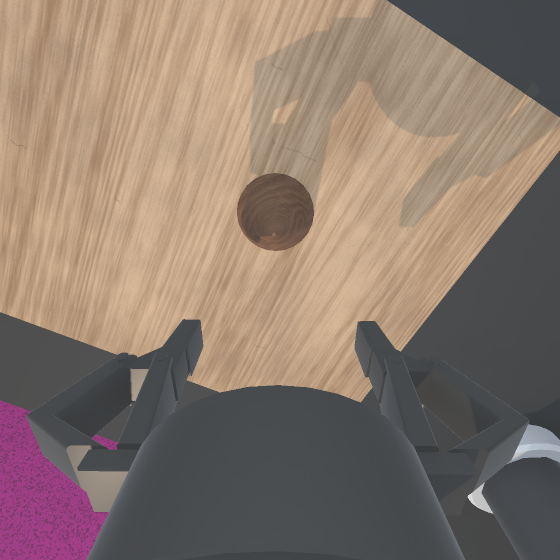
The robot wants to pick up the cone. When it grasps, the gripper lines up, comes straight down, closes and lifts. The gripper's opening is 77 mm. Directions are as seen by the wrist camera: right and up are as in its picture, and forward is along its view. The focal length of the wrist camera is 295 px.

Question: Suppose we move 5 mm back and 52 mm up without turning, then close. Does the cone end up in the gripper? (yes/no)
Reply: yes

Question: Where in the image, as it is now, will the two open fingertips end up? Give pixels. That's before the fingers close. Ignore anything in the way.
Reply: [200, 226] and [358, 228]

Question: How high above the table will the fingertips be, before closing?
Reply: 37 mm
